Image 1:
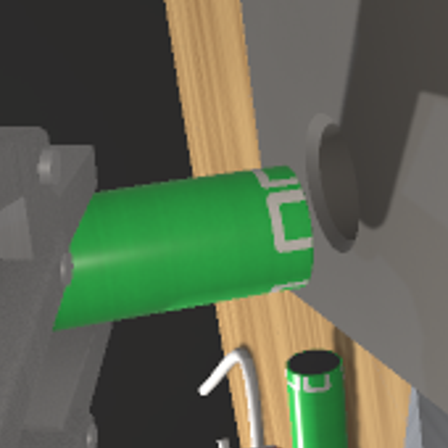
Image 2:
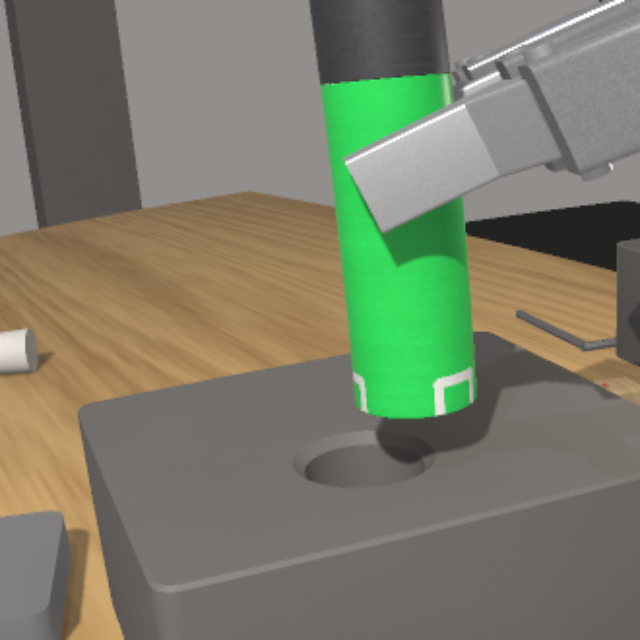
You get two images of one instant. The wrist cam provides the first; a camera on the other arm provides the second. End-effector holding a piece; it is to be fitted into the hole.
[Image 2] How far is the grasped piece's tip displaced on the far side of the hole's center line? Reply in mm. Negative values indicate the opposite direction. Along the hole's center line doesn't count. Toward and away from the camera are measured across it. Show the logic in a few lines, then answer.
Image 2: tip at (416, 399), hole at (364, 457)
Image 1: tip at (293, 226), hole at (330, 183)
Let g be the gap along the axis, d the offset away from image 2's camera, and s the offset to the right in image 2
s ≈ 9.6 mm
In image 2 it looks 9.4 mm out along the axis: 0.92 g + 0.39 d - 0.01 s = 9.4
In image 1 it looks 6.0 mm across the axis (down is positive): -0.82 d + 0.58 s = 6.0
Solving: g = 10.5 mm, d = -0.5 mm
Answer: -0.5

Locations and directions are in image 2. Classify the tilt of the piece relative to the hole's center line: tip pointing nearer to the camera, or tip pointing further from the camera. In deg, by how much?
Nearer, 1°

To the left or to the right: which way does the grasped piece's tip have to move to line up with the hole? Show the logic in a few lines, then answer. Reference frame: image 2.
Tip at (416, 399), hole at (364, 457)
Gap along the axis ≈ 10.6 mm
Pushed straight in, it lands at (418, 456)
Its miss has a component of 54.3 px to the right
Scale that way ≈ 5.63 px/mm
Offset = 54.3 / 5.63 = 9.6 mm
Answer: Left

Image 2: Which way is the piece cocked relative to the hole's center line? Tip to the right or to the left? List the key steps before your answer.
Tip at (416, 399)
50 mm back along its center line: (388, 106)
If it were straight, that would be at (397, 106)
The difference has a component of 8.5 px to the left
At about 6.24 px/mm, that's 8.5 / 6.24 = 1.4 mm
Its back end leans asin(1.4 / 50) = 2° that way, so its tip points to the right
Answer: Right
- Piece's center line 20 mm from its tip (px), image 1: (178, 244)
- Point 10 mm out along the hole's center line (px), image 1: (278, 193)
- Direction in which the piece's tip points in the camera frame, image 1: [0.95, -0.17, 0.27]
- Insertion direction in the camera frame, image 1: [0.94, -0.21, 0.27]
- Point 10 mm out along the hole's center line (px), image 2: (360, 404)
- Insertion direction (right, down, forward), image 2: [0.11, 0.90, 0.42]
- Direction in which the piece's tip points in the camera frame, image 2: [0.14, 0.91, 0.39]
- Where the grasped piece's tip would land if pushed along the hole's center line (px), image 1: (351, 215)
